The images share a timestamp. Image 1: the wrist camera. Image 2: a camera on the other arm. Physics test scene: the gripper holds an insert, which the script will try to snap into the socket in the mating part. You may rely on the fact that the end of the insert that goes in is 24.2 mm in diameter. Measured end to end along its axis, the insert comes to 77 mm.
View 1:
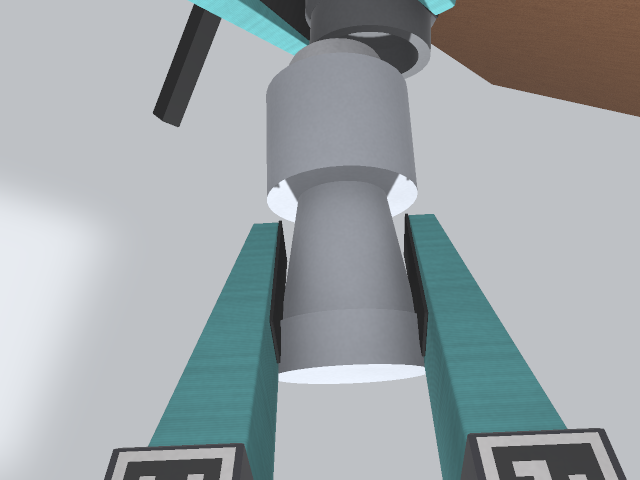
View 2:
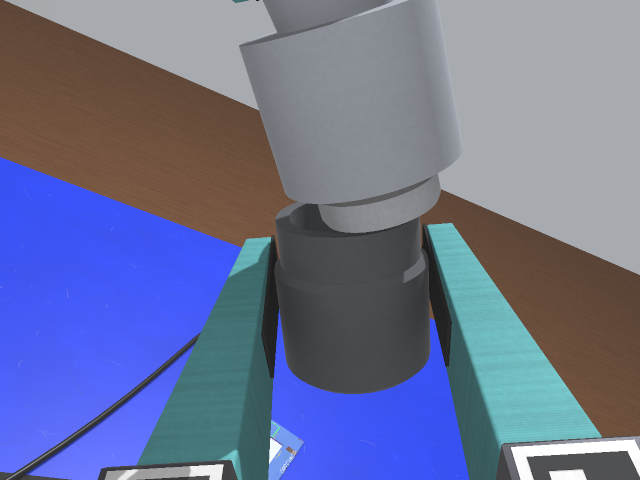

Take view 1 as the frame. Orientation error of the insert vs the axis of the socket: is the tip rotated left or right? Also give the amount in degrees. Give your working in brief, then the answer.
Tip at [335, 68]
50 mm back along its center line: [345, 255]
If it were straight, that would be at [327, 263]
The difference has a component of 17.6 px right
At about 4.3 px/mm, that's 17.6 / 4.3 = 4.1 mm
Its back end leans asin(4.1 / 50) = 5° that way, so its tip points left
Final answer: 5° left

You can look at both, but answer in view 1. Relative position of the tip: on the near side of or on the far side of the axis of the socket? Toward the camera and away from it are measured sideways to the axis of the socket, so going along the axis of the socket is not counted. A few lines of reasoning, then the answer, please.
View 1: tip at [335, 68], socket at [369, 57]
View 2: tip at [381, 206], socket at [346, 212]
Let g be the gap along the axis, d the offset away from view 1's camera, and s the offset to the right in view 1
s ≈ -8.6 mm
In view 1 it looks 2.6 mm out along the axis: 0.89 g + 0.46 d + 0.01 s = 2.6
In view 2 it looks 6.9 mm across the axis (right is positive): 0.74 d - 0.67 s = 6.9
Solving: g = 2.2 mm, d = 1.5 mm
Final answer: Far side

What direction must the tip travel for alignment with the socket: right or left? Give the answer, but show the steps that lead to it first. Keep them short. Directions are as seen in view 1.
Tip at [335, 68], socket at [369, 57]
Gap along the axis ≈ 2.3 mm
Pushed straight in, it lands at [335, 60]
Its miss has a component of 33.9 px left
Scale that way ≈ 3.96 px/mm
Offset = 33.9 / 3.96 = 8.6 mm
Final answer: Right

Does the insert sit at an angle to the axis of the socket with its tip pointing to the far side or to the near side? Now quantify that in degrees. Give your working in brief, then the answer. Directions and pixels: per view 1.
If it were straight, the insert would be seen about 63° from end-on
It's seen about 54° from end-on
Its back end leans 63 - 54 = 9° to the near side, so its tip points to the far side
Final answer: 9° to the far side
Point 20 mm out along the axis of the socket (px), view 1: [367, 133]
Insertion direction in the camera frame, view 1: [0.04, -0.99, 0.16]
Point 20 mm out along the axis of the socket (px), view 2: [339, 115]
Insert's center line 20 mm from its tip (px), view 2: [357, 108]
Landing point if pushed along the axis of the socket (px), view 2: [381, 217]

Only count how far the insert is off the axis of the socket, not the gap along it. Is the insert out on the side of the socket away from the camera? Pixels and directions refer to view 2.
No

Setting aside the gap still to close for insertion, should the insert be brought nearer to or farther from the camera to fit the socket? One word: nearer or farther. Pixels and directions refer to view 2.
farther
